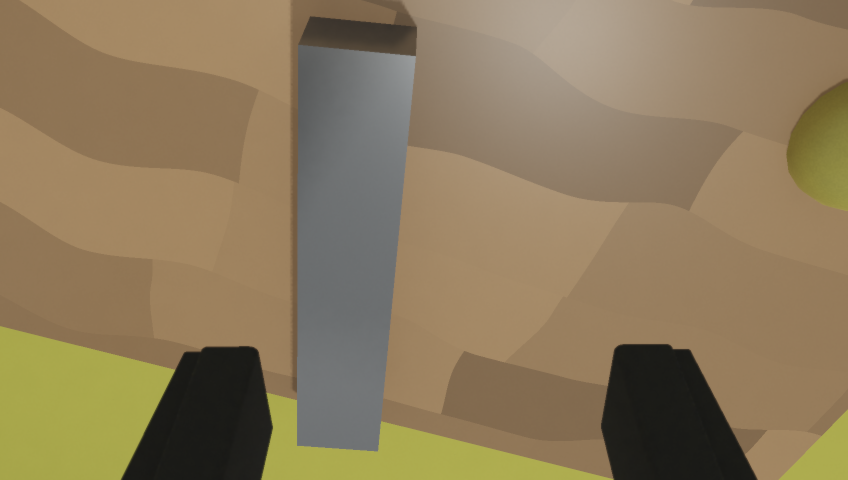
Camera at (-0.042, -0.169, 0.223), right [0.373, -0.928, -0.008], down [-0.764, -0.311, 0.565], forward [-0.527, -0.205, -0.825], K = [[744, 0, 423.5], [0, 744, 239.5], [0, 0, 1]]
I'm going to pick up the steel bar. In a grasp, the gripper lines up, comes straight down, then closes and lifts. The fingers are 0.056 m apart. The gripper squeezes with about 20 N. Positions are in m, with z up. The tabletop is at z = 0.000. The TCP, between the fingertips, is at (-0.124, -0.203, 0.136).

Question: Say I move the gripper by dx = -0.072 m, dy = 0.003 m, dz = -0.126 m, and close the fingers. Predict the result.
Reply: It's held firmly, and lifts cleanly.
